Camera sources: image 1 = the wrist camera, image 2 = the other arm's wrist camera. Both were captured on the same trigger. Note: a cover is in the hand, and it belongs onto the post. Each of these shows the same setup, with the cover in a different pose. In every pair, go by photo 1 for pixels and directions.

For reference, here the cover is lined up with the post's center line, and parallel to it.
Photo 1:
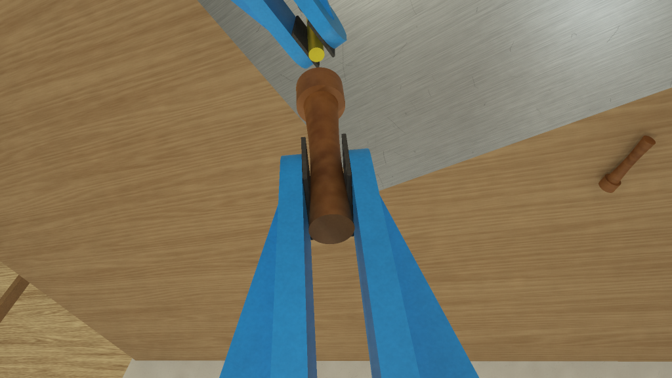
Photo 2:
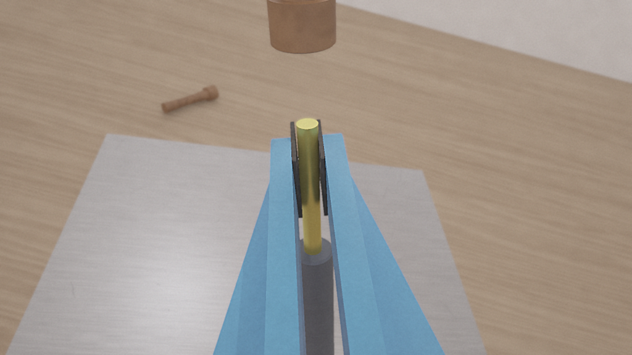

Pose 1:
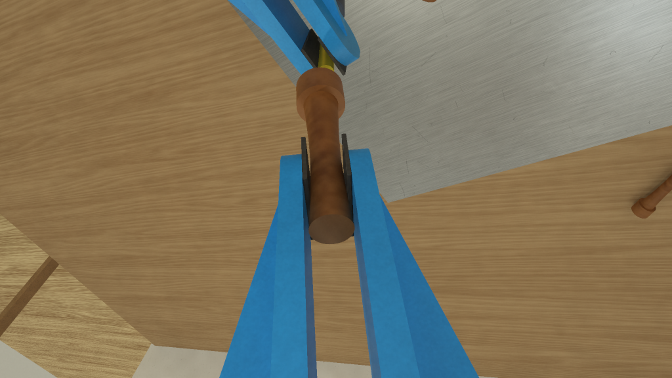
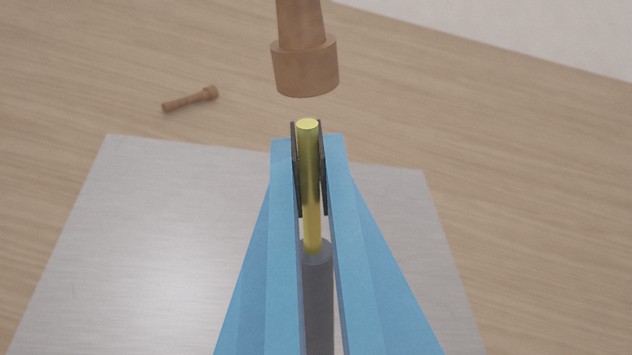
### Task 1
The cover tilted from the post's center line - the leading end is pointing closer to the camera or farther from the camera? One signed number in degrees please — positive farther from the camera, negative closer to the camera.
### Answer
1
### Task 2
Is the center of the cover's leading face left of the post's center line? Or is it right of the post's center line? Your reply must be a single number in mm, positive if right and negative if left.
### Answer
-1.7

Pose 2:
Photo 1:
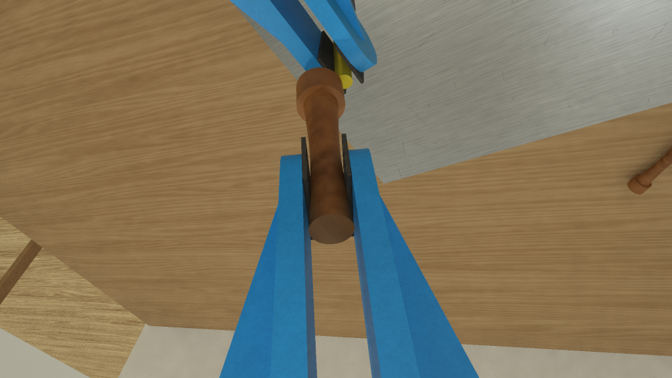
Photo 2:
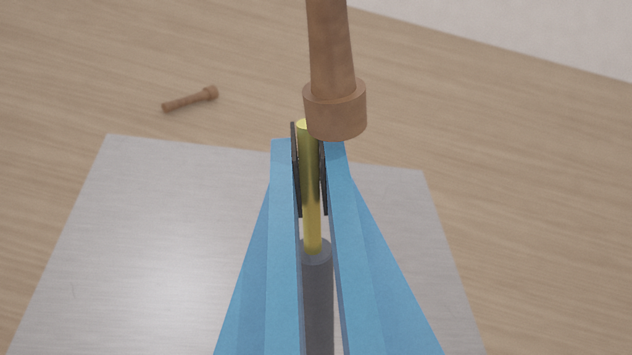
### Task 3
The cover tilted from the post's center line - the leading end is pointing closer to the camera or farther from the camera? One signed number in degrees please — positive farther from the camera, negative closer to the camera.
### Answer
4
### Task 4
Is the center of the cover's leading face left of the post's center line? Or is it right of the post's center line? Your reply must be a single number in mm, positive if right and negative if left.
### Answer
-7.5

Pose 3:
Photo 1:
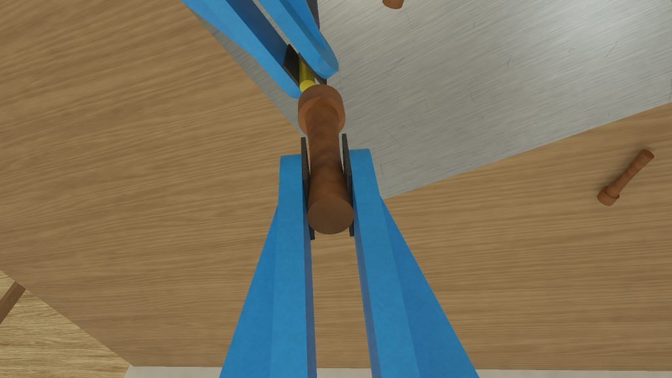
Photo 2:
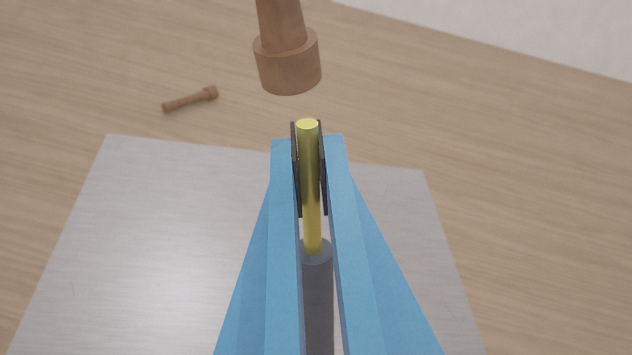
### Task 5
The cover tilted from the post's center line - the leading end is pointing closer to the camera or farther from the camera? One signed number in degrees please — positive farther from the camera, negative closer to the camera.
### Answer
10
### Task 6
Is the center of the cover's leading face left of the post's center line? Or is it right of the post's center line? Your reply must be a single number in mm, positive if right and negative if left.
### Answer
3.6

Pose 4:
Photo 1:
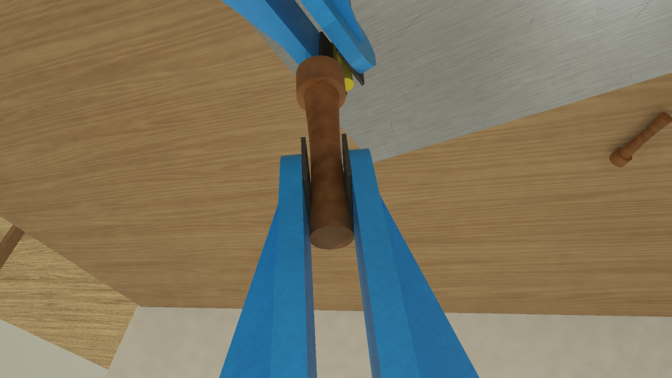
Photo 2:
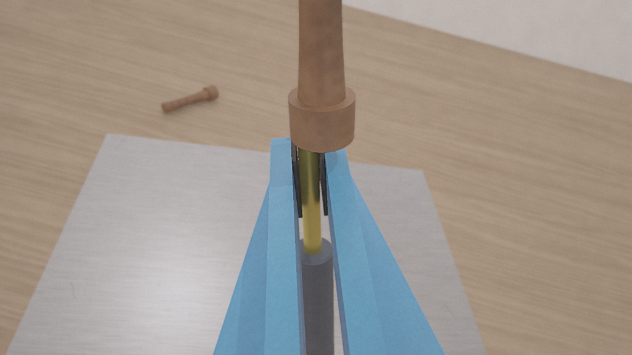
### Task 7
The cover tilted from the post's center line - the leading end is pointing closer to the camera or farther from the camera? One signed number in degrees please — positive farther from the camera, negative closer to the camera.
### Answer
0
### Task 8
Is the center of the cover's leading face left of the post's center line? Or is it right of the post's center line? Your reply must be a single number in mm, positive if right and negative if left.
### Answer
-7.3
